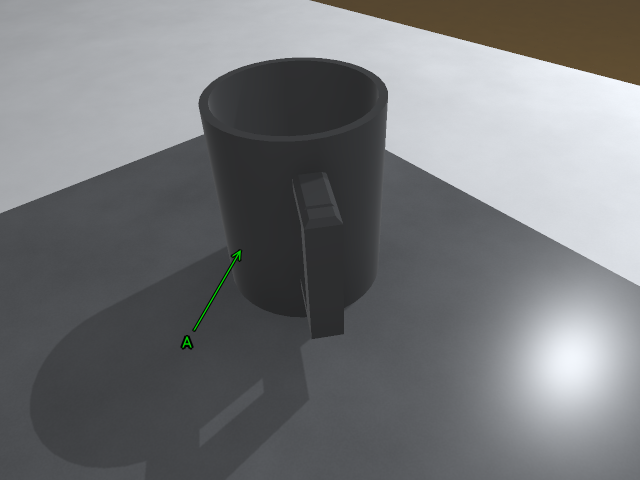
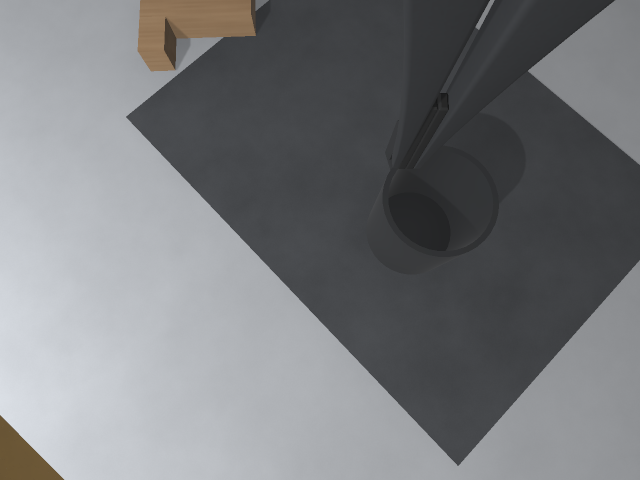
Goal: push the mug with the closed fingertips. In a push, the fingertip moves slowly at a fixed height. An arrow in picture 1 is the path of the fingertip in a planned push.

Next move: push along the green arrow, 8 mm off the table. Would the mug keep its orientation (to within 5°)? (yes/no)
no

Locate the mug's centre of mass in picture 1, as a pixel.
(303, 207)
